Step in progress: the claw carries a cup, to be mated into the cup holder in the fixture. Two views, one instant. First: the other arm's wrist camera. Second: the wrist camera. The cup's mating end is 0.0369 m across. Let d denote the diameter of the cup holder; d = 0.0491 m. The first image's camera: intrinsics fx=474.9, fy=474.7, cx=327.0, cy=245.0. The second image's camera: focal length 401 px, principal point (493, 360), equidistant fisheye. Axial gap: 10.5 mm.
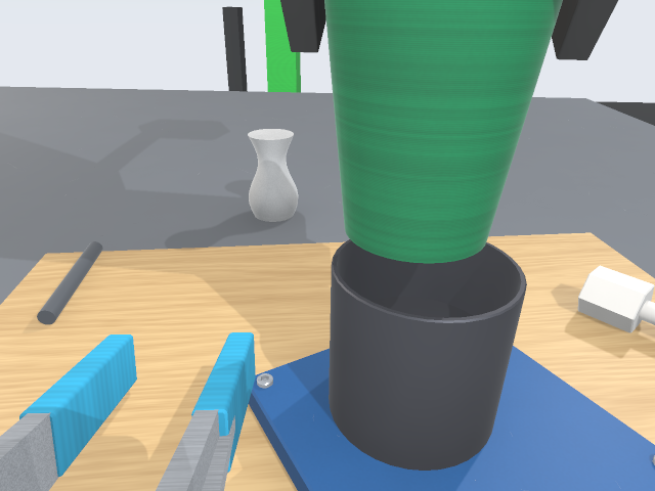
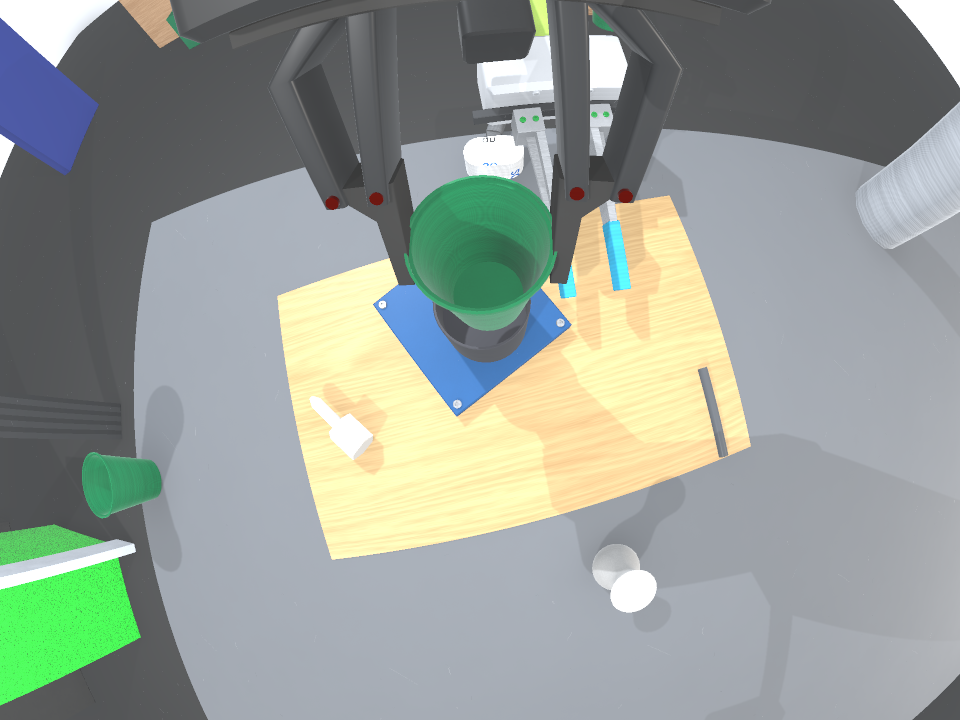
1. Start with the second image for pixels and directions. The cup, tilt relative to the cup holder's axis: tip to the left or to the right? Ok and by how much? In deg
0°
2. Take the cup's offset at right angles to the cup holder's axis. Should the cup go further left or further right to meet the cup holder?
left
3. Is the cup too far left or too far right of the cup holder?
right
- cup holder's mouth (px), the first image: (426, 265)
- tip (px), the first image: (414, 229)
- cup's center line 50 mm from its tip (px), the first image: (436, 20)
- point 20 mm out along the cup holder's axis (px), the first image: (434, 196)
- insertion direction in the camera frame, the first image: [-0.01, 0.89, 0.46]
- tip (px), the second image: (488, 294)
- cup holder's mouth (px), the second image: (481, 301)
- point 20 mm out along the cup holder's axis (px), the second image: (478, 289)
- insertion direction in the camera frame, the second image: [0.03, 0.14, 0.99]
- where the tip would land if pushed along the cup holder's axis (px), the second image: (489, 300)
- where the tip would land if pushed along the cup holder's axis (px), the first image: (410, 264)
